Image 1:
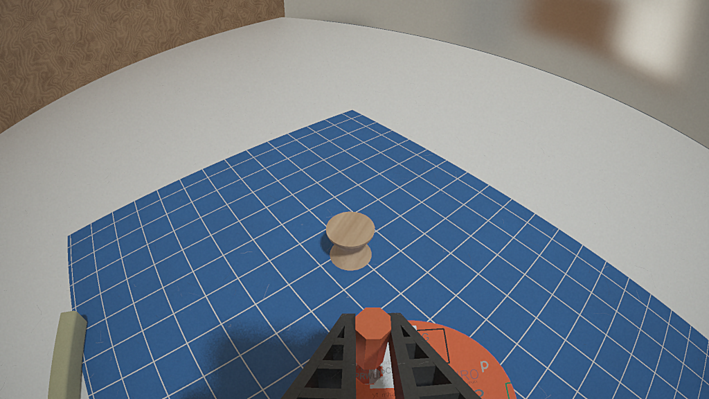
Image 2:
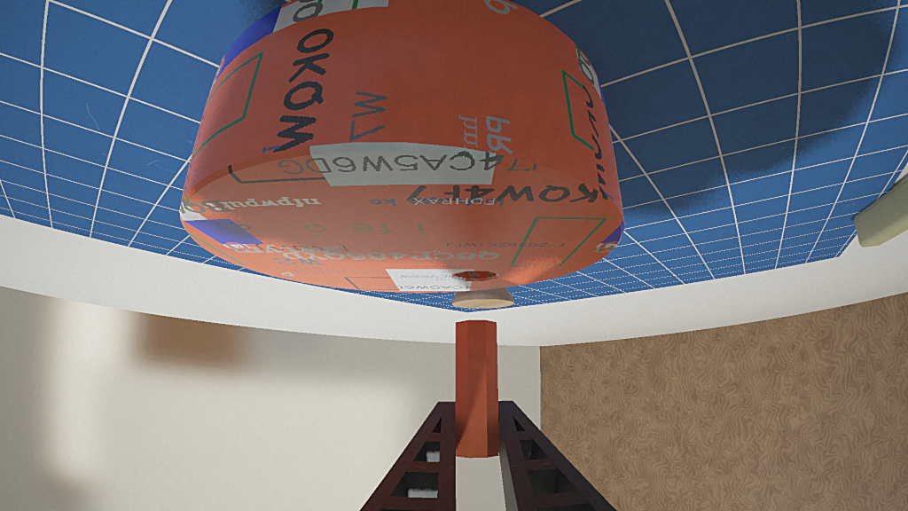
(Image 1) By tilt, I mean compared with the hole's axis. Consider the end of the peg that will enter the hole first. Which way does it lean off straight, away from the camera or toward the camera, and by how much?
Away from the camera, 4°
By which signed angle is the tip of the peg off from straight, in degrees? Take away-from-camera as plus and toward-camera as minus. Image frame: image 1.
+4°
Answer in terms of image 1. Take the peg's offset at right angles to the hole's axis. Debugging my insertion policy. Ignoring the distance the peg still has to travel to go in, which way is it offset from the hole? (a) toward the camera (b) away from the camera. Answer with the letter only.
b
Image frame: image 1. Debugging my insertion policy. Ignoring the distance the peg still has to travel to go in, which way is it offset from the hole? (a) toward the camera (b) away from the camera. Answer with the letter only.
b
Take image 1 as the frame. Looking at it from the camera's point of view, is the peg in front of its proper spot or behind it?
behind
